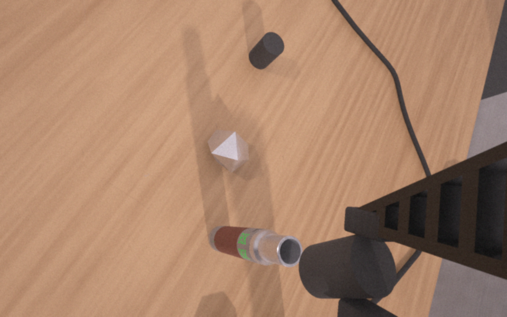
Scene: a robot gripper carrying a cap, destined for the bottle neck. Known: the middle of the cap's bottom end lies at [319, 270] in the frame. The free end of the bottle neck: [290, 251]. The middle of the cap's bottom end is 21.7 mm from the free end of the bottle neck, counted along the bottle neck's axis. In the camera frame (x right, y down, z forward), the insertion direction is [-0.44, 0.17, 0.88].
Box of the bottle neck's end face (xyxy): [277, 235, 302, 267]
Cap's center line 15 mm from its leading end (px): [348, 266]
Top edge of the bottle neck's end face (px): [292, 236]
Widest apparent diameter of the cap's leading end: 55 px
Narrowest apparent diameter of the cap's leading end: 39 px
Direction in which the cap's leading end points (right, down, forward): [-0.47, 0.38, 0.80]
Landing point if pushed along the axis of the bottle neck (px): [286, 262]
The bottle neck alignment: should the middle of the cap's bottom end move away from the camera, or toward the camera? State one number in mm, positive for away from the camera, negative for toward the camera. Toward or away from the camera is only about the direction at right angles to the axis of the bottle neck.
1
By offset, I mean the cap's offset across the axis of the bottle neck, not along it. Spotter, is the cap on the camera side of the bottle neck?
Yes
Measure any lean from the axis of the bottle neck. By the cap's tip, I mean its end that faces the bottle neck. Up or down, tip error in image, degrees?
Down 13°
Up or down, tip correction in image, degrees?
Up 13°
